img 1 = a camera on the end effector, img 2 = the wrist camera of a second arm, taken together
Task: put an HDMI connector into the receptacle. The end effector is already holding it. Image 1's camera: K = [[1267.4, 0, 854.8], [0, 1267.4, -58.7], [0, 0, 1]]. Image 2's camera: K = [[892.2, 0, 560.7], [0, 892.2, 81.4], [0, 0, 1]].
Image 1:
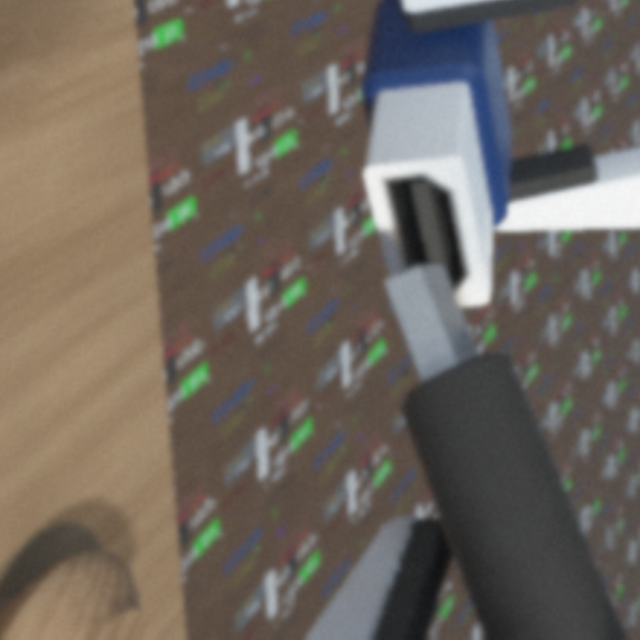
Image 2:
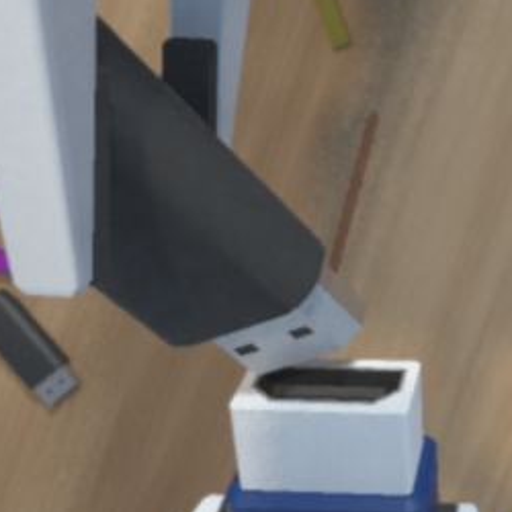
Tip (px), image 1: (420, 295)
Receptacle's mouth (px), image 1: (429, 238)
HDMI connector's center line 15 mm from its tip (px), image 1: (485, 464)
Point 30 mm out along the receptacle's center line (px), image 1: (398, 564)
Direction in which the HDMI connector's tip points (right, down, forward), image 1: [-0.49, -0.77, 0.41]
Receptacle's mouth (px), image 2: (328, 384)
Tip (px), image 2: (304, 343)
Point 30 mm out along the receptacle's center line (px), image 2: (304, 106)
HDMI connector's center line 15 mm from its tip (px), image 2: (205, 257)
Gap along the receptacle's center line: 4.2 mm
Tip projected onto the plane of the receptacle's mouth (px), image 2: (307, 378)
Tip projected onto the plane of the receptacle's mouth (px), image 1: (423, 259)
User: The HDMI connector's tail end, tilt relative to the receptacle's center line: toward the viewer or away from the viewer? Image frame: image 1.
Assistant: Away
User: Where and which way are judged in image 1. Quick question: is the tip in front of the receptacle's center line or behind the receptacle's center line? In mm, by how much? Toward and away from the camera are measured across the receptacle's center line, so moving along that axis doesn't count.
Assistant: Behind, 2.4 mm
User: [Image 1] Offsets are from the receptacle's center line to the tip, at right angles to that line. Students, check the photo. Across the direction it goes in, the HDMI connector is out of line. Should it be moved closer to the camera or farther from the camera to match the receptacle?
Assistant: Closer
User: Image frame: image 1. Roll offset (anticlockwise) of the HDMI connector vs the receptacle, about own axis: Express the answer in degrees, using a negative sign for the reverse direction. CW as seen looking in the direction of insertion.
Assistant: -1
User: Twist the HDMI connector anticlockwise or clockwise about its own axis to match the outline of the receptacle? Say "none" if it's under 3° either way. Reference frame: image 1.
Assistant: none
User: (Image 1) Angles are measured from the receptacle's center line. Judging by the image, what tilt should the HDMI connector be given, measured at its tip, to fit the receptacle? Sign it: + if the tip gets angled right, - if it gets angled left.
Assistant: 24°
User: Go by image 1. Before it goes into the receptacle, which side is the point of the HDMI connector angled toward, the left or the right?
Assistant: It's angled toward the left.
